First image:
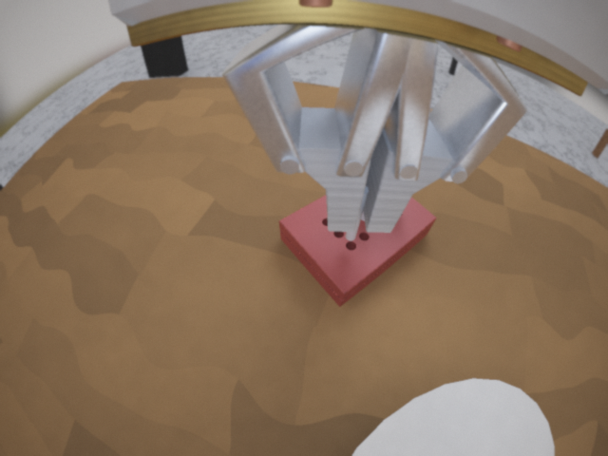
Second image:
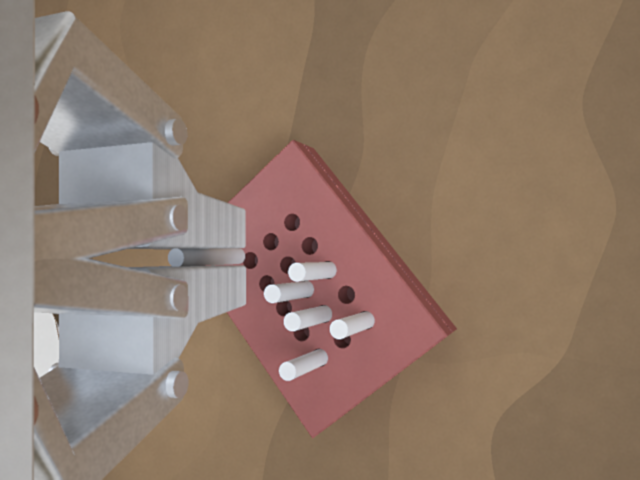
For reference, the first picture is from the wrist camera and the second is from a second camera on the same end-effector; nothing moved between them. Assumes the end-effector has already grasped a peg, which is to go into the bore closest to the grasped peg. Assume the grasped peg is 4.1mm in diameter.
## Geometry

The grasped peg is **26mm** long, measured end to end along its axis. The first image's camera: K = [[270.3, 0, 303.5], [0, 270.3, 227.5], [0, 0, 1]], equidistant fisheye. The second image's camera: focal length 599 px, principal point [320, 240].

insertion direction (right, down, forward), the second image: [0.38, 0.02, 0.93]
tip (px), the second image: [238, 255]
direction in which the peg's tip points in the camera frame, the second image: [0.38, 0.01, 0.93]
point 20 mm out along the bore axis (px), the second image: [208, 261]
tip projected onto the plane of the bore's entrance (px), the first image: [348, 245]
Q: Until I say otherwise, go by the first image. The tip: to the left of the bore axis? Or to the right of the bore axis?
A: left
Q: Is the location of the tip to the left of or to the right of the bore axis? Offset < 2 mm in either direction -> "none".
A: none
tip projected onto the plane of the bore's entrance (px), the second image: [250, 255]
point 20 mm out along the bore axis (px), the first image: [359, 214]
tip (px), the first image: [350, 236]
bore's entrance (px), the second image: [250, 260]
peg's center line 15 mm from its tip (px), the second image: [205, 256]
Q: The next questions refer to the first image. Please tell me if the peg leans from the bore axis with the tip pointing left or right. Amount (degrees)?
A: Unclear from this view: probably between 4.0° left and 24.0° right. A closer look or another angle would help.
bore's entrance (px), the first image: [351, 245]
